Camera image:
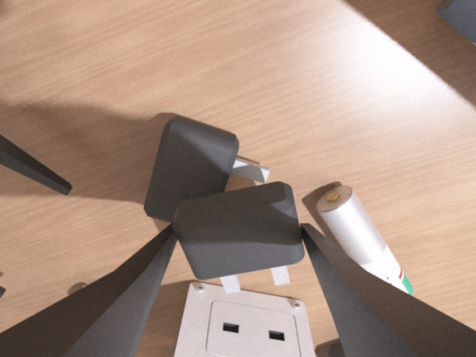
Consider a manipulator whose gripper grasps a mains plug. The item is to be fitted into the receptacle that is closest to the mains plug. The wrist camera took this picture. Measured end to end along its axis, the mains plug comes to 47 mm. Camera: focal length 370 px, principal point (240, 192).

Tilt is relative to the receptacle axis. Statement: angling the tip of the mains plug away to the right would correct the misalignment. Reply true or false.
false
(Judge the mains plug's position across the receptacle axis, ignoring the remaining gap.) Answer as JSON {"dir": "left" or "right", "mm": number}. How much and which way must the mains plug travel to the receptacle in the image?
{"dir": "right", "mm": 4}
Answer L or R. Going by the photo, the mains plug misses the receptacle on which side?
L
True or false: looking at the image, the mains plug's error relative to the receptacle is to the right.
False
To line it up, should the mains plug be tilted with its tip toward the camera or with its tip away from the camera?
Tilt it 16° with its tip toward the camera.
